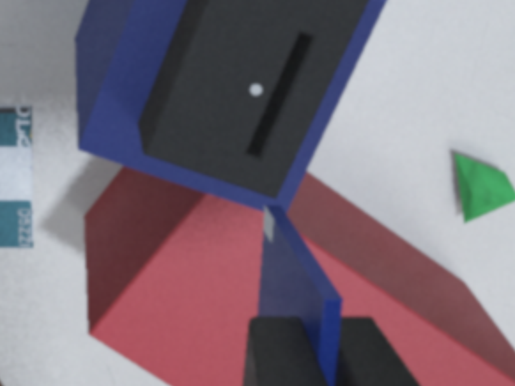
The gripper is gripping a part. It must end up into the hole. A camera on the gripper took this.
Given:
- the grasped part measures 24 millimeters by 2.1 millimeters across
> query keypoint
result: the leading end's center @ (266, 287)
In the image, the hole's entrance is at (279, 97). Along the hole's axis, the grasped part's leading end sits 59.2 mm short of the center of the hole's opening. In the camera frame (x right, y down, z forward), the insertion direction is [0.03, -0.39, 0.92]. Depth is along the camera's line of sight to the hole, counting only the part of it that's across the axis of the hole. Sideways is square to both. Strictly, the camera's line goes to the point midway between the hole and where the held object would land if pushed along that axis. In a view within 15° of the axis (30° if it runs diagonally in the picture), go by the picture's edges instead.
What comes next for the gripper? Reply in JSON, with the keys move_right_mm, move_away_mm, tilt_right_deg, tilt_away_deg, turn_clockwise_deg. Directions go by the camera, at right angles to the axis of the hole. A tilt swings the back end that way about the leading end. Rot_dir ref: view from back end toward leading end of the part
{"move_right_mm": 14.6, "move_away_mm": -2.9, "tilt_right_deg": -3, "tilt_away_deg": 3, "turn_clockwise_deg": 19}

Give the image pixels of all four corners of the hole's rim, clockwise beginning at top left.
(300, 32), (314, 37), (259, 158), (246, 154)

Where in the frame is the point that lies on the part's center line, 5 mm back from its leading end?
(273, 301)

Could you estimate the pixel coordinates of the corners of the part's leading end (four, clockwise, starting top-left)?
(264, 204), (280, 204), (267, 365), (253, 365)

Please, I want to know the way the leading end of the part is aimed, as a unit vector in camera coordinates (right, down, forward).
[0.00, -0.32, 0.95]

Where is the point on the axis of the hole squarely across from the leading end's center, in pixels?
(357, 225)

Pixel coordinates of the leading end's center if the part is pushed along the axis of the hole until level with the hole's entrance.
(213, 145)

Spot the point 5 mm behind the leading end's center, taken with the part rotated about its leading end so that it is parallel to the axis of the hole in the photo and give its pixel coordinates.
(272, 304)
